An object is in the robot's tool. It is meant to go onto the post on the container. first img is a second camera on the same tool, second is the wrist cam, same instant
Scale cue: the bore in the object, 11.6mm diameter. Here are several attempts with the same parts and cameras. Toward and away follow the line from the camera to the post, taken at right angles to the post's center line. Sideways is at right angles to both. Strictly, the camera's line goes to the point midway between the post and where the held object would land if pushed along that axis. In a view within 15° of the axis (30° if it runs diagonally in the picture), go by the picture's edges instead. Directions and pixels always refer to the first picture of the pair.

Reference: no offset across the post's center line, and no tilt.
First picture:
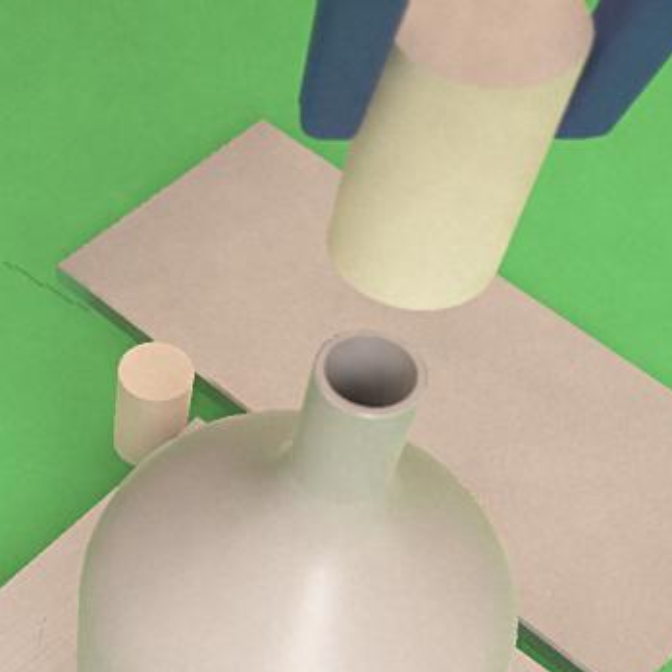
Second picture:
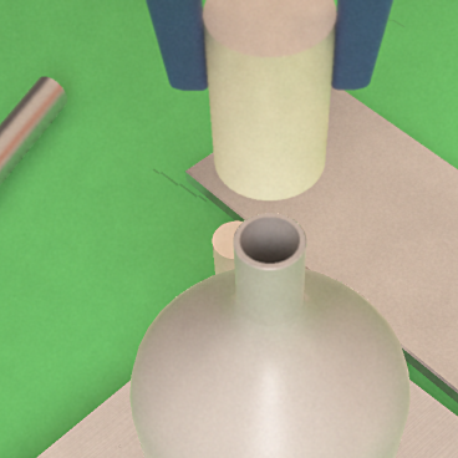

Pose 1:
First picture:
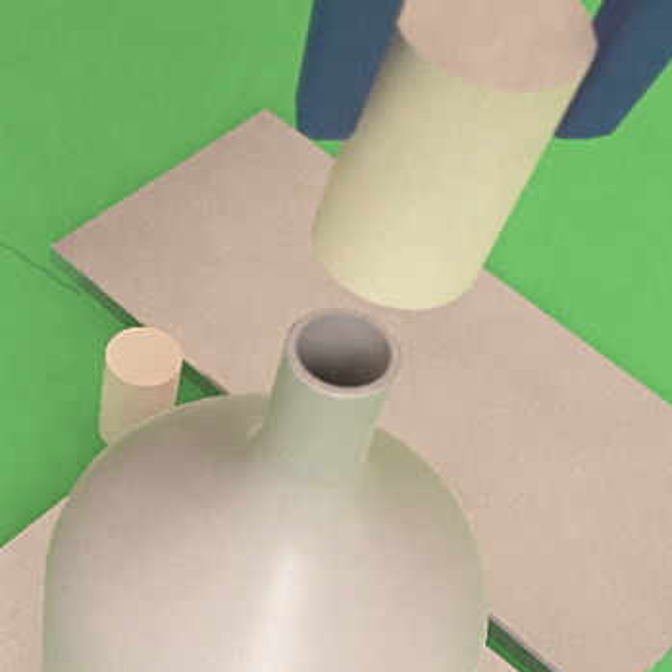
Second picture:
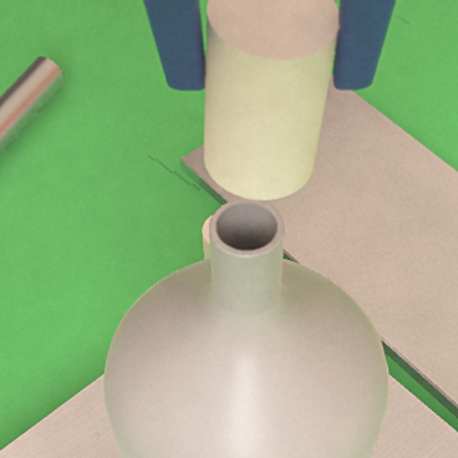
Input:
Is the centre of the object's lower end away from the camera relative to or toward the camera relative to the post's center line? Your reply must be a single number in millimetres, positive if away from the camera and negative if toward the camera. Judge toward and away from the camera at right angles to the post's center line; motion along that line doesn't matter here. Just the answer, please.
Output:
1.2

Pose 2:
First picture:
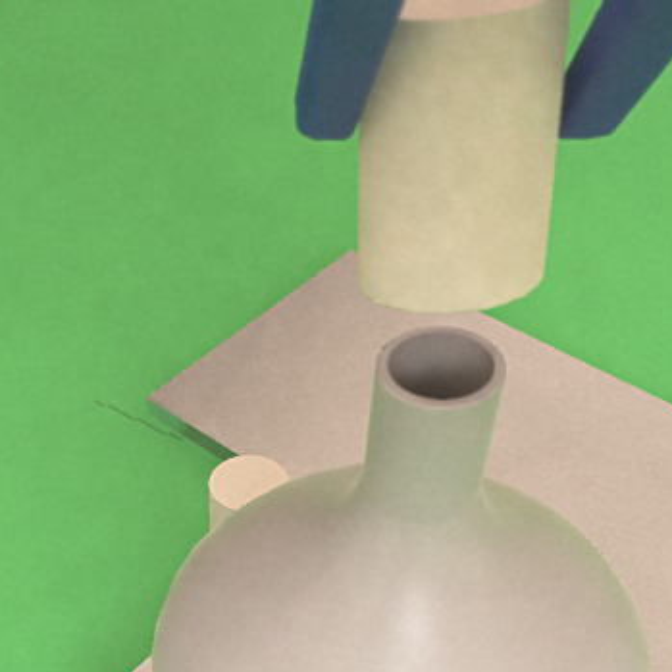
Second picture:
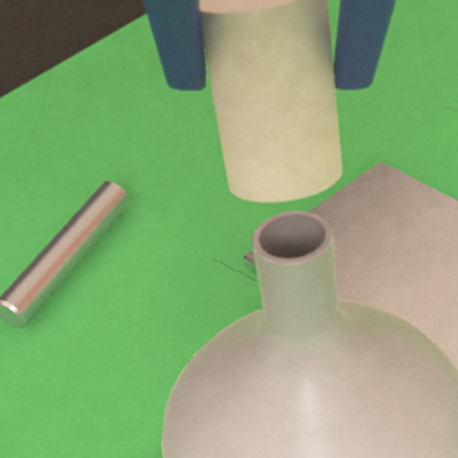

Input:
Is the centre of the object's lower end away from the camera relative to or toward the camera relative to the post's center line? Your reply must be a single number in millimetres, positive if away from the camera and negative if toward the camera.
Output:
1.4

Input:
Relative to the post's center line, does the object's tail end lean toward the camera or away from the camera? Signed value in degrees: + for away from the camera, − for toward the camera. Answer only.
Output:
14

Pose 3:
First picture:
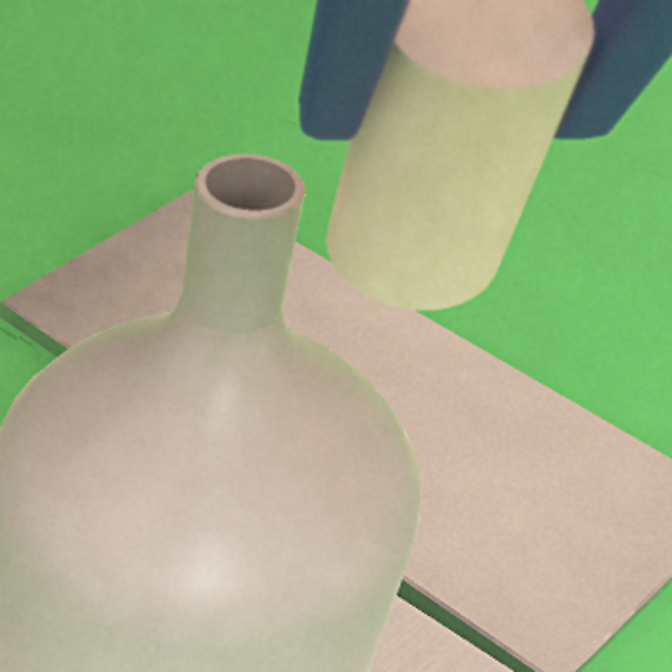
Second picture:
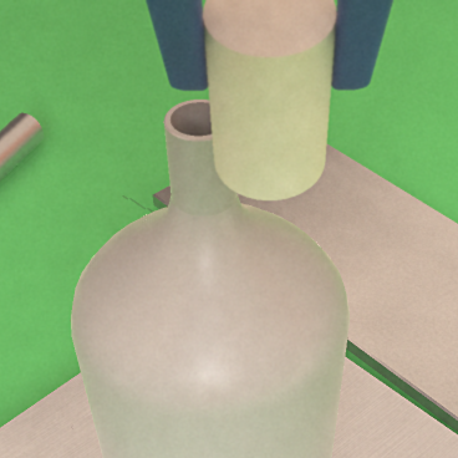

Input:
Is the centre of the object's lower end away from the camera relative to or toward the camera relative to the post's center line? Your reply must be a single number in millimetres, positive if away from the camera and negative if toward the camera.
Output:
-17.8

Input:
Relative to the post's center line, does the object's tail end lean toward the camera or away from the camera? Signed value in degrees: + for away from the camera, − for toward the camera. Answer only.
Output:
-9
